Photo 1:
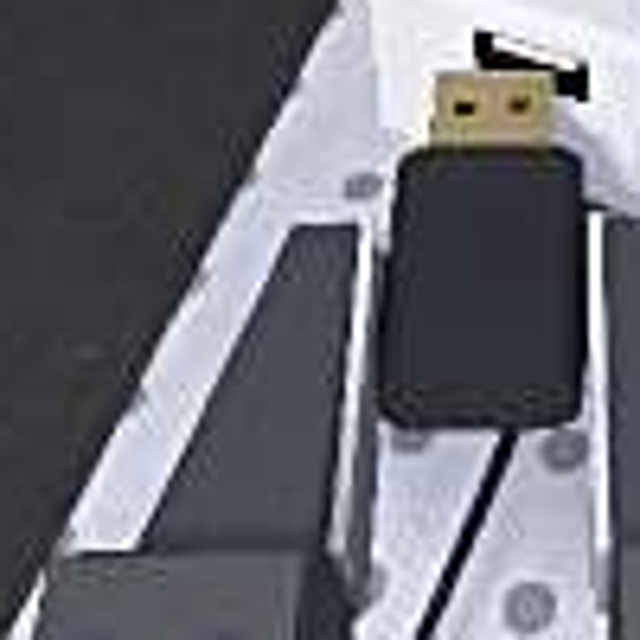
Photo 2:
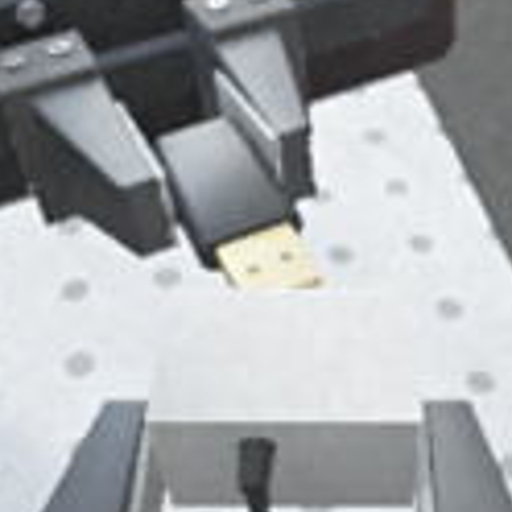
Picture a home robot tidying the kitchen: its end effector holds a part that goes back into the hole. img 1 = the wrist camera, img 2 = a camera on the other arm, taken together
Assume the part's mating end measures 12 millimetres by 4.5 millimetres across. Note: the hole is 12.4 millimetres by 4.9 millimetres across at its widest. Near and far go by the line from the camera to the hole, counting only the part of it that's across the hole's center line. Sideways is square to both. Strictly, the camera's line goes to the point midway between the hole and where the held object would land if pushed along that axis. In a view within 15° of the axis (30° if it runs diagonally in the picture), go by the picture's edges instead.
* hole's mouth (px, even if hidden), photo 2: (266, 309)
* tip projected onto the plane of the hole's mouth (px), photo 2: (284, 315)
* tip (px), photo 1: (495, 84)
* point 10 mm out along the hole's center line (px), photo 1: (482, 125)
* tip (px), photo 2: (285, 300)
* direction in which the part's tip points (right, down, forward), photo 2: [0.45, 0.63, -0.63]
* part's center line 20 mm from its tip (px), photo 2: (234, 210)
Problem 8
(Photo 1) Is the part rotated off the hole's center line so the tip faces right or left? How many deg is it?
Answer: 24 deg left
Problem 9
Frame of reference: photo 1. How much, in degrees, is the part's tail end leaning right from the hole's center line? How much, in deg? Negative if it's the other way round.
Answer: 24
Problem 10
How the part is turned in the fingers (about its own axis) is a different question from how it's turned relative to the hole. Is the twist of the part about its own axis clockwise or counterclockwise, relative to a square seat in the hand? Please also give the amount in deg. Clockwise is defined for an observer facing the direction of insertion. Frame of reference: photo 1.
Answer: 0 deg
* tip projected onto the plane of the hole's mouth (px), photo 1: (508, 68)
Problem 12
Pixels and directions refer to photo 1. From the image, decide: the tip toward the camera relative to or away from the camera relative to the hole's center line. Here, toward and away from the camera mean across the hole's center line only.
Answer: away
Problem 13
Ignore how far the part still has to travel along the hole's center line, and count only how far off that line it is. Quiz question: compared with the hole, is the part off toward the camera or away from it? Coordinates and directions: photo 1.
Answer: Away from it
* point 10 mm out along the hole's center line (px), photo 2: (270, 255)
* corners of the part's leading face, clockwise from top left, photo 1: (434, 68), (554, 67), (554, 100), (437, 102)
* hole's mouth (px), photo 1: (530, 64)
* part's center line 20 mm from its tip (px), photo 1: (487, 235)
